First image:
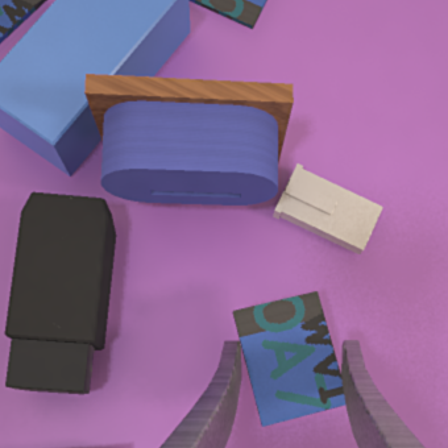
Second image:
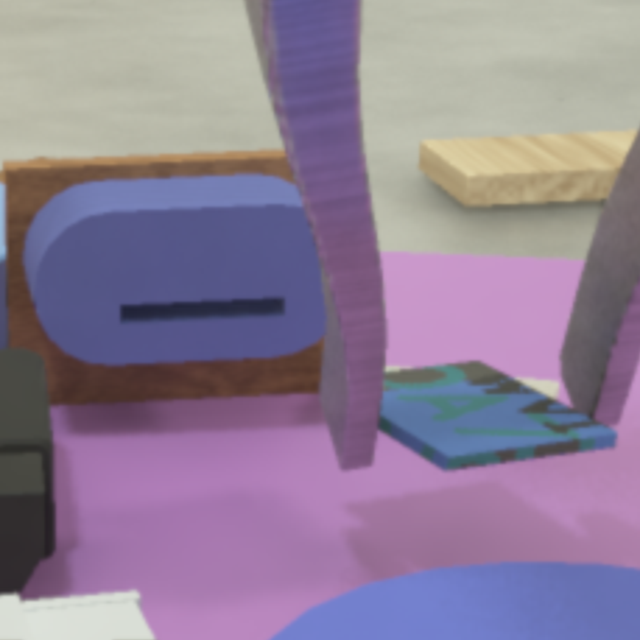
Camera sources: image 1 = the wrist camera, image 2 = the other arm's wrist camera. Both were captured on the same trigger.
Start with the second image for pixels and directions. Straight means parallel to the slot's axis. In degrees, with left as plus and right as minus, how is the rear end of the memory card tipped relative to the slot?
-15°
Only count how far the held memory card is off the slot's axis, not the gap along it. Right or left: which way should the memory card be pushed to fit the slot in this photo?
It should be pushed to the left.
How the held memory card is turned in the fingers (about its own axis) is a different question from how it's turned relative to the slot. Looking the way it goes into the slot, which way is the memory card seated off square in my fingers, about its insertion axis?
Clockwise
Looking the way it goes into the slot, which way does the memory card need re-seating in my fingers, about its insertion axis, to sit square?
Counterclockwise
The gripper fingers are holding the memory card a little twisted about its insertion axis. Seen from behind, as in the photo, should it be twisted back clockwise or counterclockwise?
Counterclockwise
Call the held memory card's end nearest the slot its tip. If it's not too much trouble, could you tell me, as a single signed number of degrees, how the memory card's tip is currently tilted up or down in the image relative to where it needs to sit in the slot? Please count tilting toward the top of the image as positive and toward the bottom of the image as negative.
-2°
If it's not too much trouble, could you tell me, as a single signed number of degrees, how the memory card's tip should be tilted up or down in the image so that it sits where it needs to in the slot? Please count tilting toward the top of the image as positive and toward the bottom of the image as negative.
+2°
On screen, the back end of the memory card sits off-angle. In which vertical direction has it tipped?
Up
